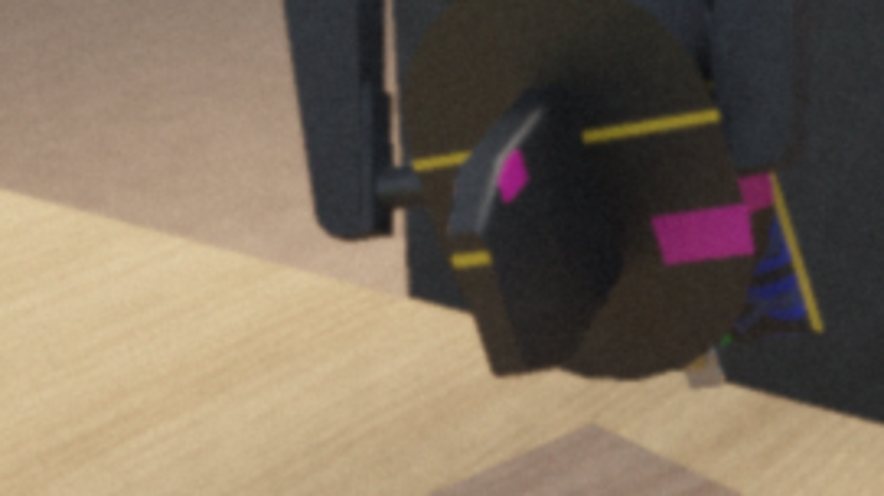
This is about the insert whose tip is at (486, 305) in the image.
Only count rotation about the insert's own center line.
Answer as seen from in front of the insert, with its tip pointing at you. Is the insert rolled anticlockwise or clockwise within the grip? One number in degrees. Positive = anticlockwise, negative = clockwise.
-1
